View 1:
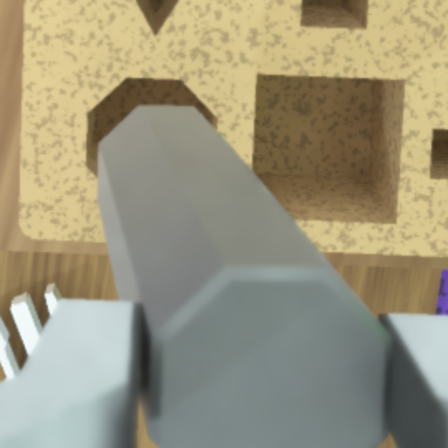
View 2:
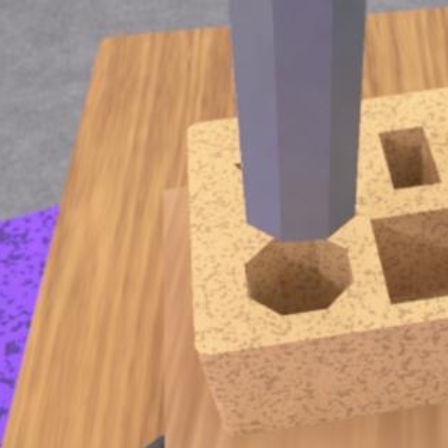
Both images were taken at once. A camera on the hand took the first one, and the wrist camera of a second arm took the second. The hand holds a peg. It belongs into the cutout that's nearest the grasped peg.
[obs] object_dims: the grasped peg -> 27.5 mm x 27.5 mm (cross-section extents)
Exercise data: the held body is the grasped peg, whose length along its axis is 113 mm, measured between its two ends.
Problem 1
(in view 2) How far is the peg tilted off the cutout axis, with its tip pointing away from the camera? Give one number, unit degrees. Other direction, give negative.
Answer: -3.9
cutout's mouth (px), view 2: (298, 272)
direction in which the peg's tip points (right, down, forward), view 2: [-0.04, 0.67, 0.74]
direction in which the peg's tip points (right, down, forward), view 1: [-0.08, -0.04, 1.00]
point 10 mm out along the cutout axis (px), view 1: (151, 154)
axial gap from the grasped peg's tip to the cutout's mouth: 2.32 cm
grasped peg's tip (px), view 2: (298, 209)

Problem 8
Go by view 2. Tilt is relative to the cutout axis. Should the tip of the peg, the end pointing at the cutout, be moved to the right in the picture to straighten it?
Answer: Yes

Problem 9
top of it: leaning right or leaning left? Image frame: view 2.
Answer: right
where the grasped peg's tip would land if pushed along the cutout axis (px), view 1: (163, 141)
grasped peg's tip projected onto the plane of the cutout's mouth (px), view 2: (308, 270)
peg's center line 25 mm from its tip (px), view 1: (178, 199)

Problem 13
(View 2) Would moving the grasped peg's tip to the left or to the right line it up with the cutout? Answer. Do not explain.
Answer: left

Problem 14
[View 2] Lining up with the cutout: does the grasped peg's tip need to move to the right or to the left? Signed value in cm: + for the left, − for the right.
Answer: 0.27
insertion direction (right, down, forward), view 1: [0.02, -0.11, 0.99]
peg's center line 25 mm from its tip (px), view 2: (297, 123)
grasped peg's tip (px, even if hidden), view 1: (163, 170)
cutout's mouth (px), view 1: (151, 142)
